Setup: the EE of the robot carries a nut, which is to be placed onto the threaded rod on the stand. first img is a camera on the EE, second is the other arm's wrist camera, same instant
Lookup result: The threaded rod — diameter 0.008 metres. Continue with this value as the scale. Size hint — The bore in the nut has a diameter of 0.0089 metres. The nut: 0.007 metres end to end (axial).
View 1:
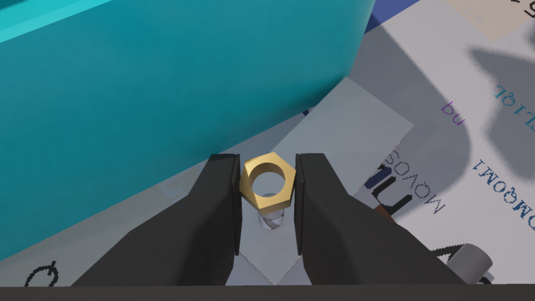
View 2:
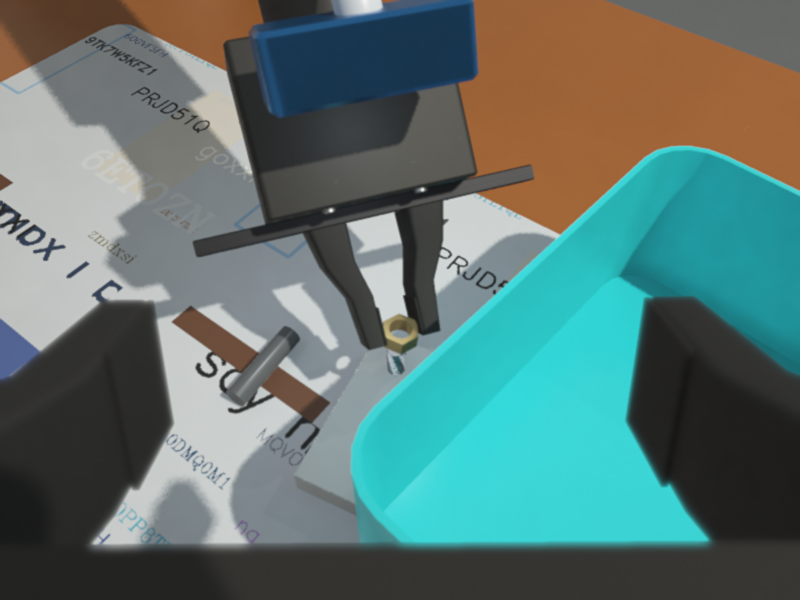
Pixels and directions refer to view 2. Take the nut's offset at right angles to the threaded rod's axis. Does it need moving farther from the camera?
Yes.
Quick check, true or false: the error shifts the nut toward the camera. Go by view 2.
True
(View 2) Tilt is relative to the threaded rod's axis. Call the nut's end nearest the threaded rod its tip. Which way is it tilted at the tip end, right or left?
left
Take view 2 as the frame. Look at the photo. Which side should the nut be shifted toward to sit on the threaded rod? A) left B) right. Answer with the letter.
A
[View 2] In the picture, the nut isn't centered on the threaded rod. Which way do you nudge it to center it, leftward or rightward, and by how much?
Leftward, 1.2 mm
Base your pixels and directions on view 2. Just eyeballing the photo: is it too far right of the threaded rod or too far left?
It's too far right.
